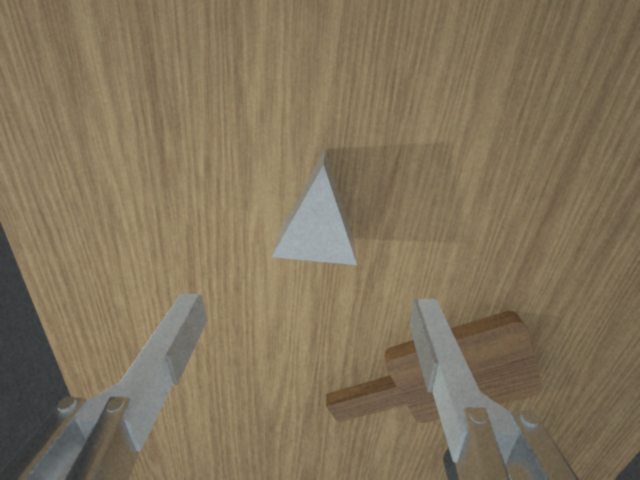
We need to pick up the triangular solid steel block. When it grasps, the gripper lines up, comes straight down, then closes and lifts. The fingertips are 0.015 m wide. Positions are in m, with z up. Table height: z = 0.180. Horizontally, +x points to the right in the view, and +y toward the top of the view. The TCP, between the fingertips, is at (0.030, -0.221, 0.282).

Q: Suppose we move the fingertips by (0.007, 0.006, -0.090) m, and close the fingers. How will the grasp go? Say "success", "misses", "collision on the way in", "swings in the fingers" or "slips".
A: success
